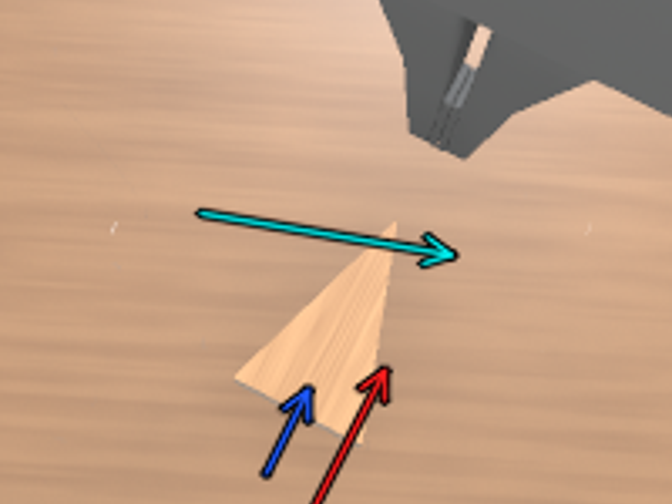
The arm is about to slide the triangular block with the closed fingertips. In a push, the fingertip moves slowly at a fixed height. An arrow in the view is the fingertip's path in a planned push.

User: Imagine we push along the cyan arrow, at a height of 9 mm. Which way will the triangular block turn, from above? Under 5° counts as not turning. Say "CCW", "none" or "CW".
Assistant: CW

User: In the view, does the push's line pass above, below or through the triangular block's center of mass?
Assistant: Above it

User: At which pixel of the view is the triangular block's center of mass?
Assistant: (330, 349)

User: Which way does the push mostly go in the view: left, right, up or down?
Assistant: right

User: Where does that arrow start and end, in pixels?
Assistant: From (200, 213) to (451, 254)
